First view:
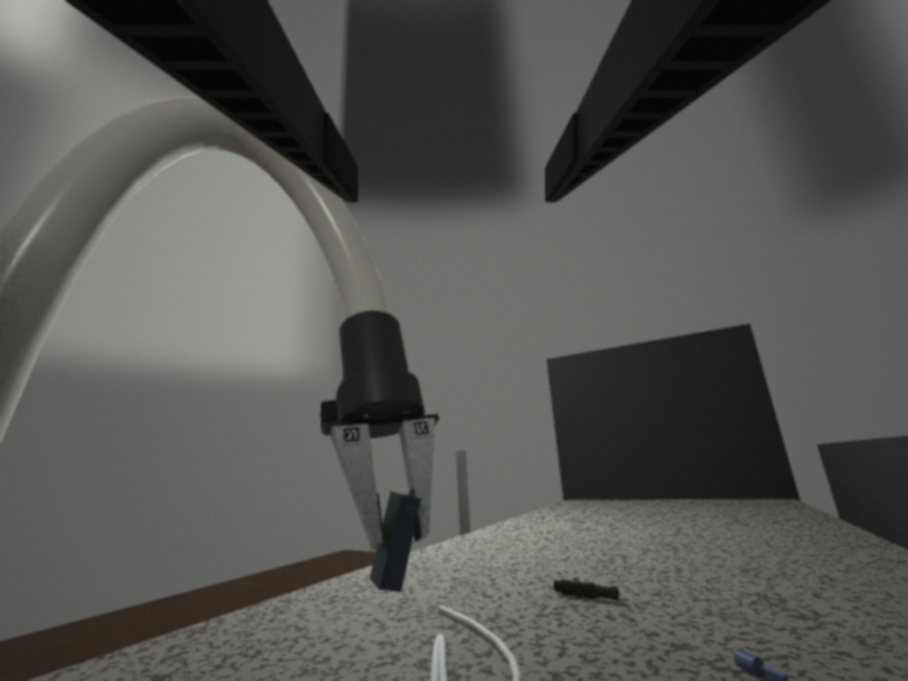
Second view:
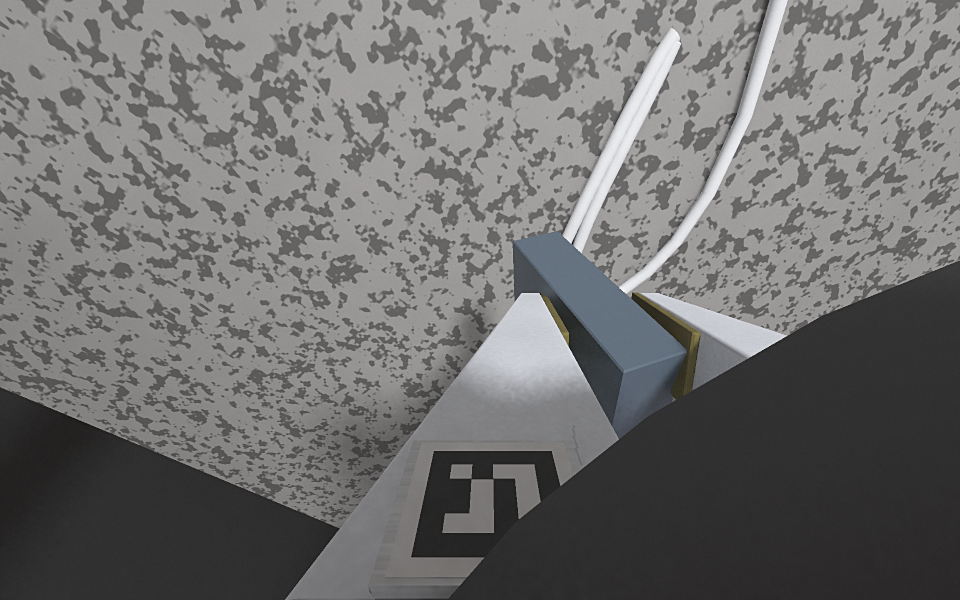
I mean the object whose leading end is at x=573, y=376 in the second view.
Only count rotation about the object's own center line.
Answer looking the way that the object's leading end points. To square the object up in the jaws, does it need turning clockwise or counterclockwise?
clockwise
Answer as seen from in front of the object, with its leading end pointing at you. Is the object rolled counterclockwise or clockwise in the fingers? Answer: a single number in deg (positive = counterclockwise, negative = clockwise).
-18.8
